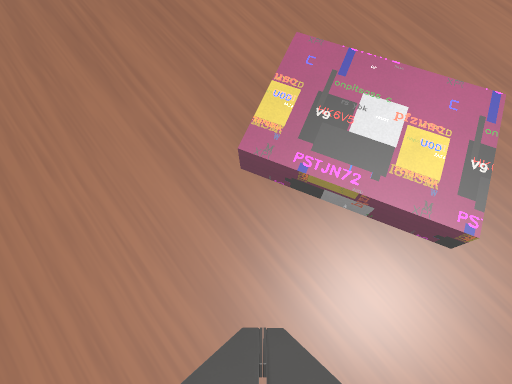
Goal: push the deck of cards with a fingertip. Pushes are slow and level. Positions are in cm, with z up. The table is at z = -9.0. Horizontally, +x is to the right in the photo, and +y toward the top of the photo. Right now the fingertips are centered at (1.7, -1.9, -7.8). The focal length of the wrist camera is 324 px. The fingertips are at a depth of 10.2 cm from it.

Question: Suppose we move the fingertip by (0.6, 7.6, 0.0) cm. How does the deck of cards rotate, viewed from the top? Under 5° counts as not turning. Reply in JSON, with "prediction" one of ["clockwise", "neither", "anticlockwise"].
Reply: {"prediction": "clockwise"}
